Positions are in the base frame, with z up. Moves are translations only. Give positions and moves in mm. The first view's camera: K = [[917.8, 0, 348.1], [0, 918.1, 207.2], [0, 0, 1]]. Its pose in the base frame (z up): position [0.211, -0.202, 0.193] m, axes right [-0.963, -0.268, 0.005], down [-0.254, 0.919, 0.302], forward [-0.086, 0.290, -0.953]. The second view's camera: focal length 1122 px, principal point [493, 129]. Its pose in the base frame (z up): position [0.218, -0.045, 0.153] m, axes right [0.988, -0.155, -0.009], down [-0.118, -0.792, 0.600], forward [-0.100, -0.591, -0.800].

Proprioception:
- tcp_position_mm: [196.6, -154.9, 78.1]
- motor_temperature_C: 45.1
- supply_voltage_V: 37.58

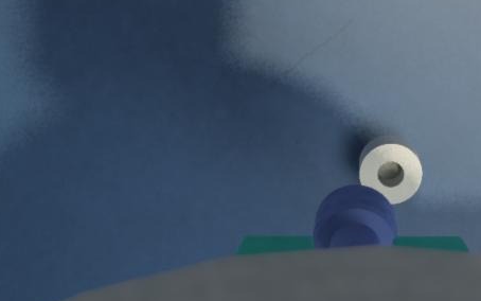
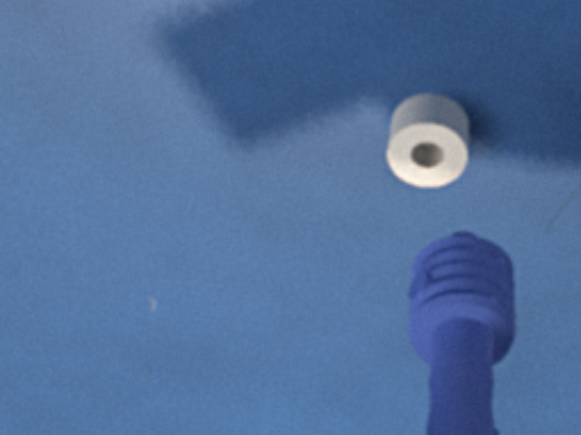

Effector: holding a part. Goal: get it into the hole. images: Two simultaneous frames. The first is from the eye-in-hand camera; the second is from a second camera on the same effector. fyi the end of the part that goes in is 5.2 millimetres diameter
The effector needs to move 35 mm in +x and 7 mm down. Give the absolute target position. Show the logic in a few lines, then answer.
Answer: Now at [196.6, -154.9, 78.1]
Move by [35.0, 0.0, -7.0]
x: 196.6 + 35.0 = 231.6
y: -154.9 + 0.0 = -154.9
z: 78.1 - 7.0 = 71.1
=> [231.6, -154.9, 71.1]
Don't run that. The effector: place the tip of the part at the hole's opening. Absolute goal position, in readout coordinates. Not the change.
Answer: [189.4, -157.4, 53.0]
